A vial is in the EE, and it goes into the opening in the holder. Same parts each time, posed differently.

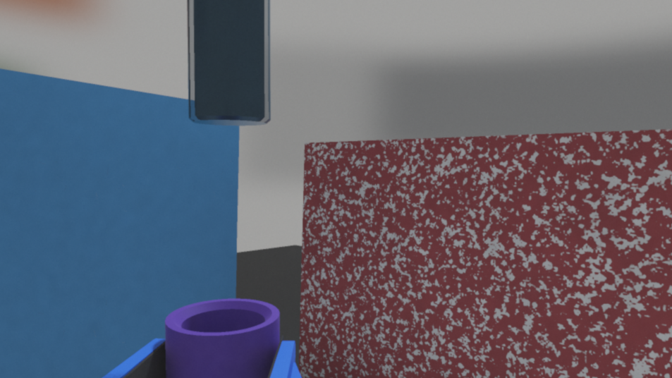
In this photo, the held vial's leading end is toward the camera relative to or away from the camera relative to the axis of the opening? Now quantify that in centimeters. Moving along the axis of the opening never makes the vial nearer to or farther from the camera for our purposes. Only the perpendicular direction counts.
Away, 0.12 cm
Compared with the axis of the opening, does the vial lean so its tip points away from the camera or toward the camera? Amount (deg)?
0°
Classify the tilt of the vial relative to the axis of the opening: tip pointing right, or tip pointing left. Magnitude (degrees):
0°

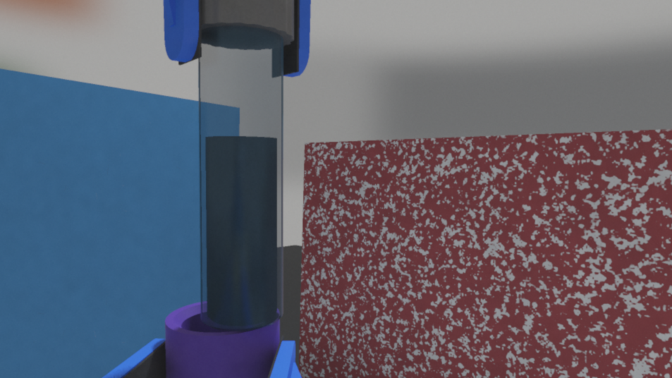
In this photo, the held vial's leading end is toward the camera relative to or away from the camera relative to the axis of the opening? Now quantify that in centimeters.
Toward, 0.42 cm
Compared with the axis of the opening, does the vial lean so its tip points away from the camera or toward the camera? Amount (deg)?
0°
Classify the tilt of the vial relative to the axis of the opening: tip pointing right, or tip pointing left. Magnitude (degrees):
0°

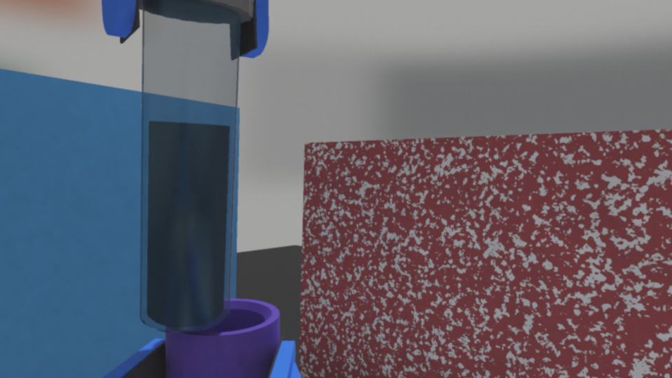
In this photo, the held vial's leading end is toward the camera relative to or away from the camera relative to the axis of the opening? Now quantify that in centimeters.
Toward, 0.81 cm
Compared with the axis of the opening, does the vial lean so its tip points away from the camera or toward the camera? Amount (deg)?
Away, 5°
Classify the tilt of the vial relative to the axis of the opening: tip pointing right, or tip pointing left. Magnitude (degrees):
Left, 2°

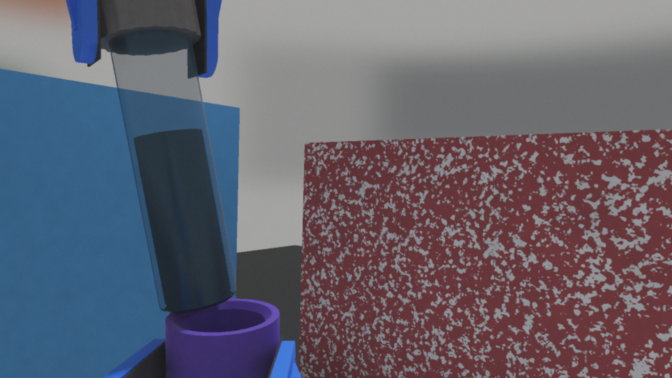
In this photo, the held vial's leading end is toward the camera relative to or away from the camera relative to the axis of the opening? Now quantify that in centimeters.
Away, 0.79 cm
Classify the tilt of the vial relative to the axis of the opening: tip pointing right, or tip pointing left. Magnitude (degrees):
Right, 9°

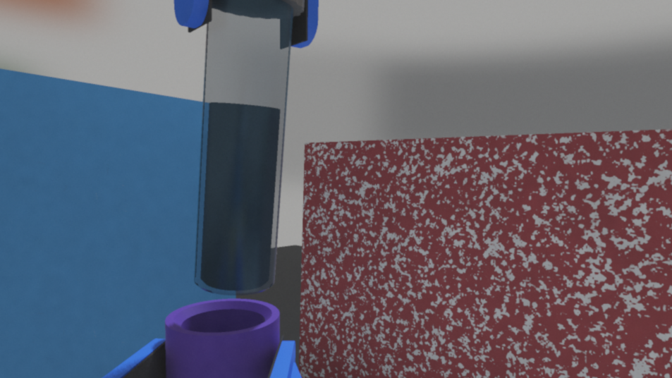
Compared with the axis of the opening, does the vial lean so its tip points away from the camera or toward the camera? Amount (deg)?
Away, 4°
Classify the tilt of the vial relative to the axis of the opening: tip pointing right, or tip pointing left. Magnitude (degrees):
Left, 4°

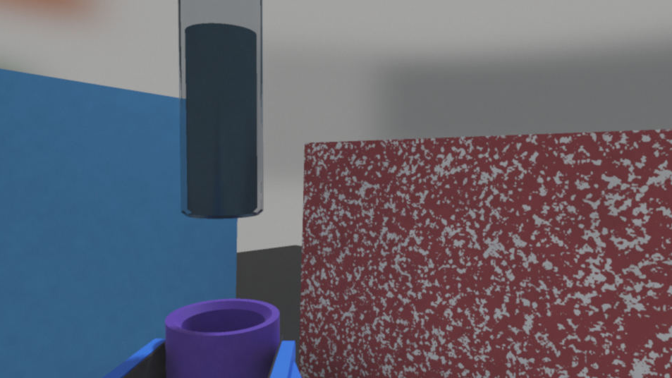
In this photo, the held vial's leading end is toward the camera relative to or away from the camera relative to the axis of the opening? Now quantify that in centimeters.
0.00 cm
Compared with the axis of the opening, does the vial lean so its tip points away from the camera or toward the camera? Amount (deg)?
0°
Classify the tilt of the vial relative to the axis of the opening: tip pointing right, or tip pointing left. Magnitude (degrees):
0°

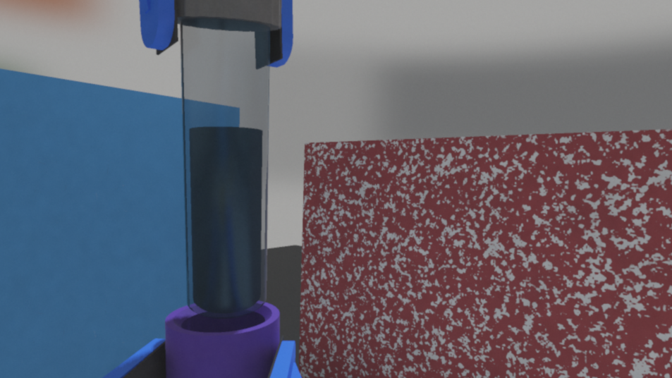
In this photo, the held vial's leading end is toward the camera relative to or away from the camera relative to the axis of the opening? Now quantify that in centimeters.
Away, 0.28 cm
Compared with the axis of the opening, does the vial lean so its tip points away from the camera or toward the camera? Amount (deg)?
Away, 9°
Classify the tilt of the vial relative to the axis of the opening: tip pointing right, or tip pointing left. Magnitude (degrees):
0°
